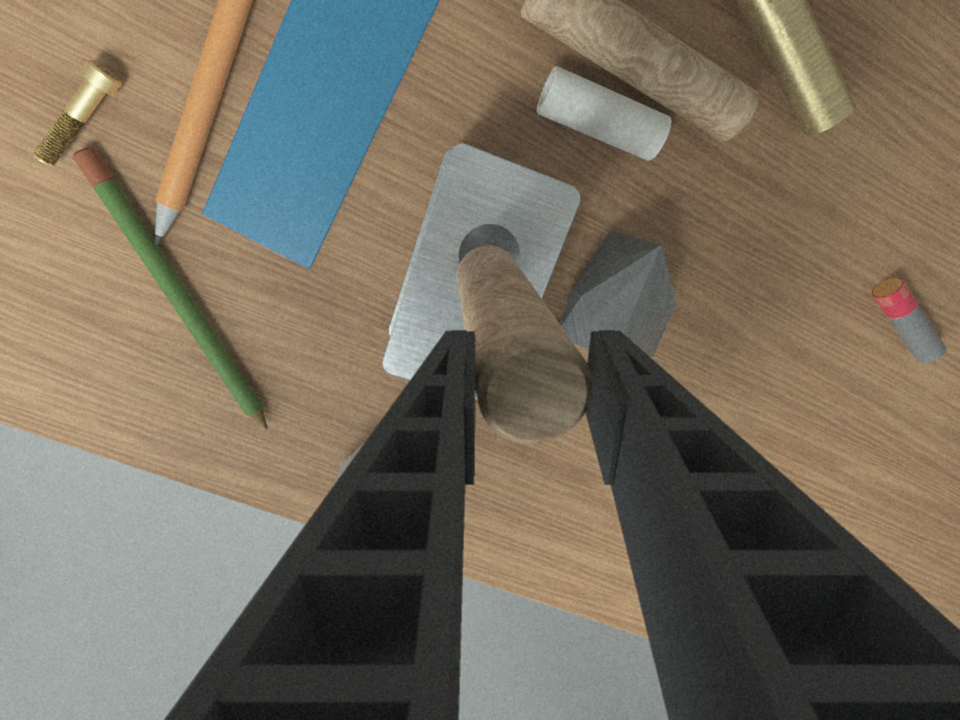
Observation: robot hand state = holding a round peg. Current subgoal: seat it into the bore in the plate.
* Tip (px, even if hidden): (487, 275)
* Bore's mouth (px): (489, 255)
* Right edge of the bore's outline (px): (520, 255)
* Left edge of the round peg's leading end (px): (461, 276)
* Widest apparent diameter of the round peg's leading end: 52 px
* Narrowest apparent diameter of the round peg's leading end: 51 px
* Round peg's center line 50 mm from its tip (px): (503, 314)
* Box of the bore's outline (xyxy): [458, 223, 520, 286]
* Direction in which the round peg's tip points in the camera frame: [-0.08, -0.36, 0.93]
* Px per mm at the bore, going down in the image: 2.6
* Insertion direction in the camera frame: [-0.10, -0.32, 0.94]
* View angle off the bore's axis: 11°
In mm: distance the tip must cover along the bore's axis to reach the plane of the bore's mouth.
Unclear when looking along the axis: about 0 to 21 mm. A side view would help.
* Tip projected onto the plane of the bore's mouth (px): (484, 271)
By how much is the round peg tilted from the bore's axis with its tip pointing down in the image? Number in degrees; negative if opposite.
-2
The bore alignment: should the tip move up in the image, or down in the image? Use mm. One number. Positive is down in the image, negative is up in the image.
-6.0
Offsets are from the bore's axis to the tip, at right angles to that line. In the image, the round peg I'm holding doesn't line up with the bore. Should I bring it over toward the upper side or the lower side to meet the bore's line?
upper
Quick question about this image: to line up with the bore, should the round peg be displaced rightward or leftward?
It should be displaced rightward.
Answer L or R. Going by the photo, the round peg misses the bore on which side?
L
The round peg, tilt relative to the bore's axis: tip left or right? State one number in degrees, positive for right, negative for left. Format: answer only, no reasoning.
1
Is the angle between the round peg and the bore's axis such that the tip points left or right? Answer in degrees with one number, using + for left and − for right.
-1
